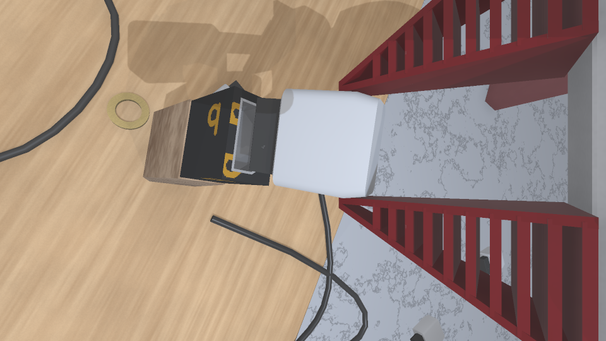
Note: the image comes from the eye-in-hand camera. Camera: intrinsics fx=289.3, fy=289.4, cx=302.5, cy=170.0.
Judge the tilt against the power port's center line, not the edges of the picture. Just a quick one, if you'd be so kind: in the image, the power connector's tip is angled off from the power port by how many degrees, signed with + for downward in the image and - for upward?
-12°
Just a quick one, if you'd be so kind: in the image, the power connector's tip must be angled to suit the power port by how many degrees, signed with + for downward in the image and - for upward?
+12°
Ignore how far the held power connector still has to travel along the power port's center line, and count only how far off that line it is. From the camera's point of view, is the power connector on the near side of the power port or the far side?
The near side.
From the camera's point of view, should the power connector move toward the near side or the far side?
Toward the far side.
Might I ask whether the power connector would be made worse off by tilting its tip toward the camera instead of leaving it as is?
Yes
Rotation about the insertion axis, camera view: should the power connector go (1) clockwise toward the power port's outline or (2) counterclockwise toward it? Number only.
1
